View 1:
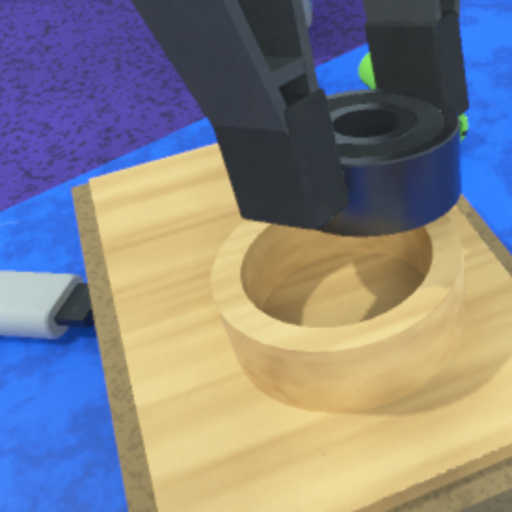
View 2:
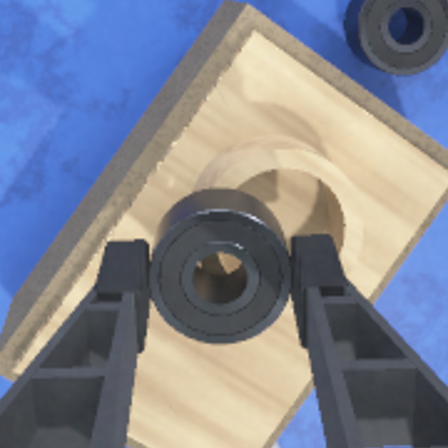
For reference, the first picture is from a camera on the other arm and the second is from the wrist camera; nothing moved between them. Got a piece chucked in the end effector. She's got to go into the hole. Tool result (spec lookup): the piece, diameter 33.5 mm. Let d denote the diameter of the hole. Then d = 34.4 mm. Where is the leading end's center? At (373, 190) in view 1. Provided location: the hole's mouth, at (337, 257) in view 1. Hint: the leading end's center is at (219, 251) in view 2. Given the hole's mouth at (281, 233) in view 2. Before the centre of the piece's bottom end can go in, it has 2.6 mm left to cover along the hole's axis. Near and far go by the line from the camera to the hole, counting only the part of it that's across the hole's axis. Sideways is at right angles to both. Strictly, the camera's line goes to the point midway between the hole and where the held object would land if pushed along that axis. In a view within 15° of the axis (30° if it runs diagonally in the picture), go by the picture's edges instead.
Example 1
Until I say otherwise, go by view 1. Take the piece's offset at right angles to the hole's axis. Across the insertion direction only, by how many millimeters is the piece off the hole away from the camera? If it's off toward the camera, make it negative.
+14.3 mm
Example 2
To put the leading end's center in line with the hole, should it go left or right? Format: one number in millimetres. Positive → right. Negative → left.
-8.8
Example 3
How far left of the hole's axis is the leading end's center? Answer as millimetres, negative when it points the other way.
-8.8
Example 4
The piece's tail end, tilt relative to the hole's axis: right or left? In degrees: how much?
Right, 3 degrees
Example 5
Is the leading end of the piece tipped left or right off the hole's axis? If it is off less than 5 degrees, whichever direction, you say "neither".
neither
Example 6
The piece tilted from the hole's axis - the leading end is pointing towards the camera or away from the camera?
Towards
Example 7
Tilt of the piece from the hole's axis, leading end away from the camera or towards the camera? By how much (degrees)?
Towards, 8 degrees
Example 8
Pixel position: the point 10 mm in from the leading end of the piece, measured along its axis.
(368, 141)
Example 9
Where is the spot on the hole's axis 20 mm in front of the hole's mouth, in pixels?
(316, 163)
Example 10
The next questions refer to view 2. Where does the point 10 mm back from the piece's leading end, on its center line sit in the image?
(220, 271)
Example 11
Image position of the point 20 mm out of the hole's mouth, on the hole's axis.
(303, 267)
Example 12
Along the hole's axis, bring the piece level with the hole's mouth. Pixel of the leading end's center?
(217, 247)
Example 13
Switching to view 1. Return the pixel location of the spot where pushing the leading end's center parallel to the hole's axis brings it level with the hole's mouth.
(375, 201)
